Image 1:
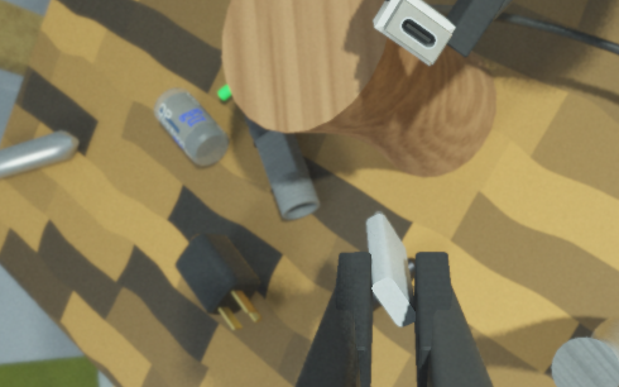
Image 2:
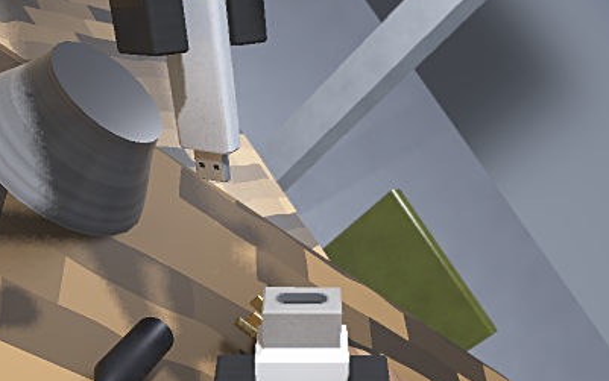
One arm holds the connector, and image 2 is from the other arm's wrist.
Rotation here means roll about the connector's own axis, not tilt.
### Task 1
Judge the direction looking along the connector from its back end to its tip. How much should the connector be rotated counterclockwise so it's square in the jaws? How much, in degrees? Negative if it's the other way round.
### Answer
-29
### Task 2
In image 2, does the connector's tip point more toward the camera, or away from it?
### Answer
away
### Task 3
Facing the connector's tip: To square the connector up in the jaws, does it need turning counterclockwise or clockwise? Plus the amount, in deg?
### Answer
29° counterclockwise
